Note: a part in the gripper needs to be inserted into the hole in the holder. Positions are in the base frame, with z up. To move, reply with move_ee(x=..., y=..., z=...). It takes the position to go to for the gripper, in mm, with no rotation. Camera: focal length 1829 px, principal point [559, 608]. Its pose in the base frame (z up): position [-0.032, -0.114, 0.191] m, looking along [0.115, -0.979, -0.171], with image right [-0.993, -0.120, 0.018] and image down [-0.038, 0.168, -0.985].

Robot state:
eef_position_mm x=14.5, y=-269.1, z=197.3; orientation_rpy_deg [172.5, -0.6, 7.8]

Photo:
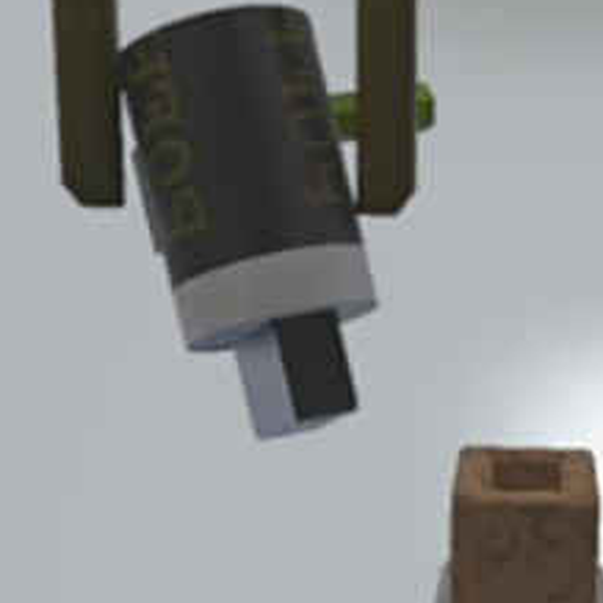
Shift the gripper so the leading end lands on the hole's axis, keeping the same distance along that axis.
move_ee(x=-4.9, y=-268.3, z=196.6)
